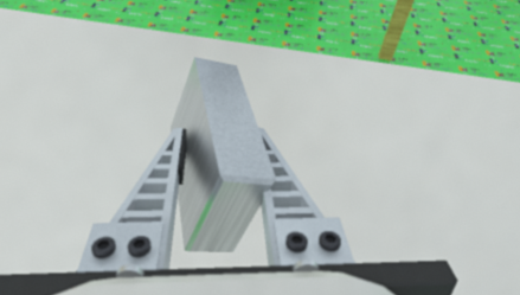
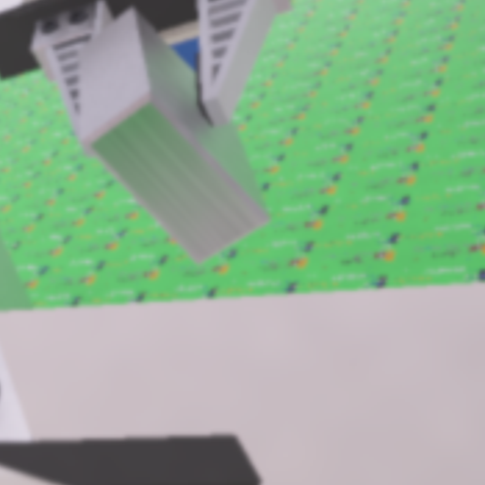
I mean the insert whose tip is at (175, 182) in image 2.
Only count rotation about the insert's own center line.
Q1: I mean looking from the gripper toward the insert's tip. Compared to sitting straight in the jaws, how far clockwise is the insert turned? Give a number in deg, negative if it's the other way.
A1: 18.7
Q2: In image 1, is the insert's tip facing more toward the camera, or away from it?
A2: Away
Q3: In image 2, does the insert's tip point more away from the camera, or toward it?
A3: Toward
